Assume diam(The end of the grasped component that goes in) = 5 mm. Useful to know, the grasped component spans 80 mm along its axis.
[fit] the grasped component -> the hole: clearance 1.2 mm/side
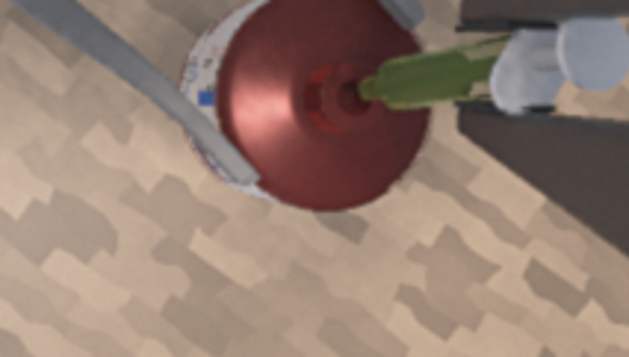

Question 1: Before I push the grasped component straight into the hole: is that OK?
No. Tilt the grasped component's rear end 2.9° down in the image and 3.5° towards the camera, pivoting on its tip. Shift the grasped component 1.6 mm down in the image. Then slide it straight in.

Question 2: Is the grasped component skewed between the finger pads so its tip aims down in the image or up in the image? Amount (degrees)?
down, 5.1°

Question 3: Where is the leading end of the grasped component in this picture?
(368,89)

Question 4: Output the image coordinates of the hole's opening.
(355,97)

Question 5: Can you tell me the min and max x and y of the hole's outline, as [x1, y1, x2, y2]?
[337, 78, 372, 116]

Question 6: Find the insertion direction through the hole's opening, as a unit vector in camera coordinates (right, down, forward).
[-0.36, 0.07, 0.93]

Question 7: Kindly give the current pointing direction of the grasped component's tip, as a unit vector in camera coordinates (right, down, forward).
[-0.41, 0.12, 0.90]

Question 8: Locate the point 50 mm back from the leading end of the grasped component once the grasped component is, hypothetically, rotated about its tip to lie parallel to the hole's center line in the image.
(475,85)

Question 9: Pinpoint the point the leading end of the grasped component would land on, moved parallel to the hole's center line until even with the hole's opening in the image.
(355,89)
